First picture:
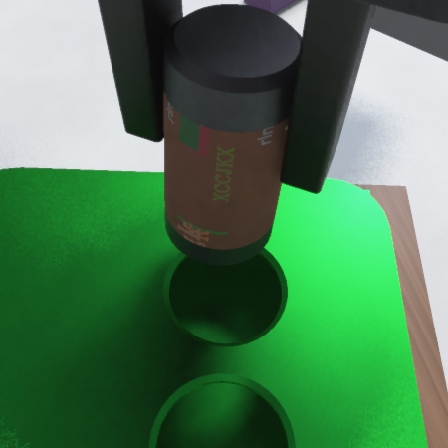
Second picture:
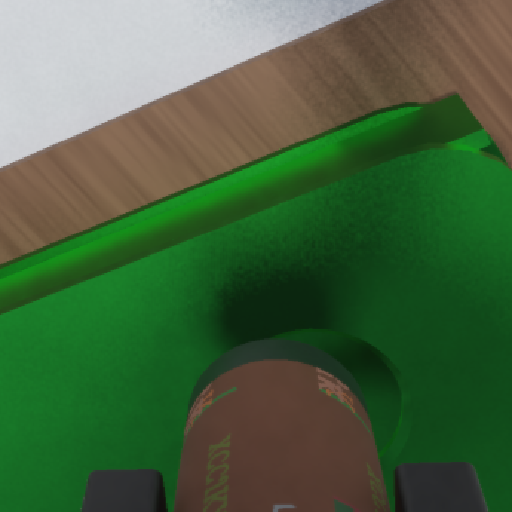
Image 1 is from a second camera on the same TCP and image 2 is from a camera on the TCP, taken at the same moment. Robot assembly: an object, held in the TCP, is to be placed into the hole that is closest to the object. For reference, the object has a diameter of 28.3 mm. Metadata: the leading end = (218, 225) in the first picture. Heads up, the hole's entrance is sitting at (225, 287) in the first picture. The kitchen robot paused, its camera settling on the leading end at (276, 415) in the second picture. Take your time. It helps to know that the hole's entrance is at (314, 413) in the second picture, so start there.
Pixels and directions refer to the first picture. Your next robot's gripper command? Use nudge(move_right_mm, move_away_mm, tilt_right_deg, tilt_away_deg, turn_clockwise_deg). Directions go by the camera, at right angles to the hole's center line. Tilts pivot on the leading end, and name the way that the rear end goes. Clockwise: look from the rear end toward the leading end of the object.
nudge(2.9, -11.2, -2, -5, 0)
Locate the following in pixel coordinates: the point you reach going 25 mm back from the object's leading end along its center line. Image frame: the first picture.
(225, 158)
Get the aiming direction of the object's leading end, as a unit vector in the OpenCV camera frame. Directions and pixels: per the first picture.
[-0.08, 0.66, 0.75]
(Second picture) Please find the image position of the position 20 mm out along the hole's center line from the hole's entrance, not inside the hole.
(322, 493)
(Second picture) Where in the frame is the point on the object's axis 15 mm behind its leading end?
(279, 471)
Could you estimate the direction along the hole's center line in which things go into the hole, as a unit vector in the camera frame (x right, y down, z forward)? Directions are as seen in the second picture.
[0.09, -0.30, 0.95]
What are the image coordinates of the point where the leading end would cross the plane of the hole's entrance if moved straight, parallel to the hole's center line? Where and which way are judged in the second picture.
(275, 367)
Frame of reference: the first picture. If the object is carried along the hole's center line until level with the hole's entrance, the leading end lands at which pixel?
(217, 251)
